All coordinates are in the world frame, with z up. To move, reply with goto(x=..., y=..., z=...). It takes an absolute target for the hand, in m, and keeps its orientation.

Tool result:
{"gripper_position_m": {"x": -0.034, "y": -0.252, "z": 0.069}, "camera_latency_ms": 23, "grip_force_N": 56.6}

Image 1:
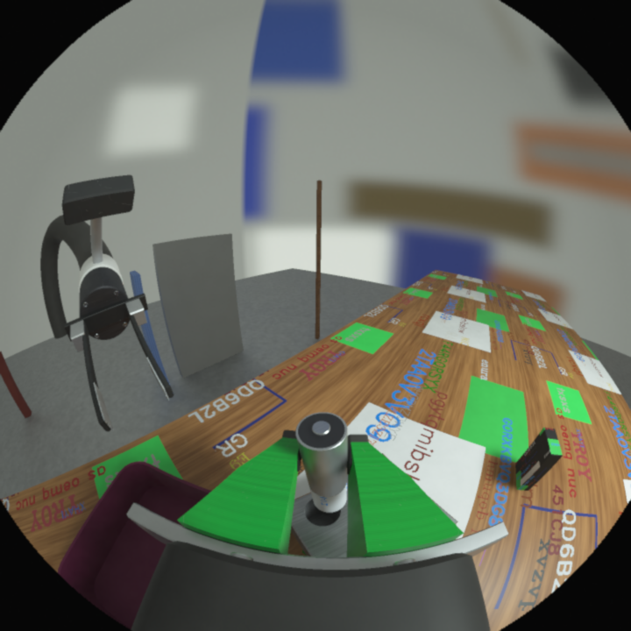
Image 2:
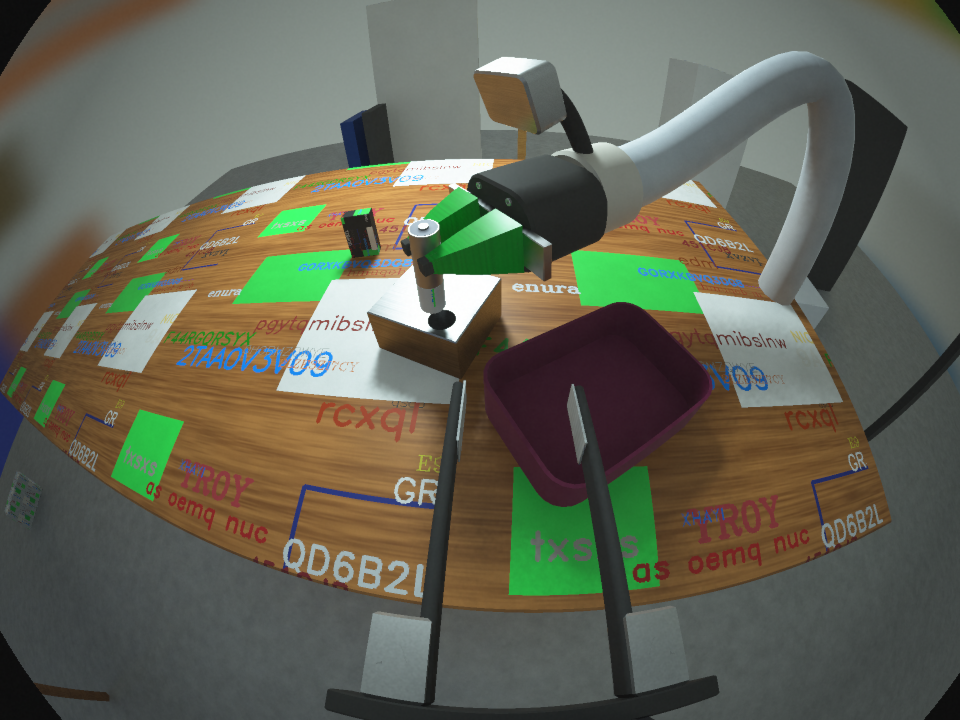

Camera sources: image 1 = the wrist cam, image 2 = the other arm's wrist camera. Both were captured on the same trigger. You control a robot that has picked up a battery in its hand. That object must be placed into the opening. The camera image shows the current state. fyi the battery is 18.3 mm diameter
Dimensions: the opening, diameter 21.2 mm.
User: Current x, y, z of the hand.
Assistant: {"x": -0.034, "y": -0.252, "z": 0.069}
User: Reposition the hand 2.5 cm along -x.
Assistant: goto(x=-0.059, y=-0.252, z=0.069)
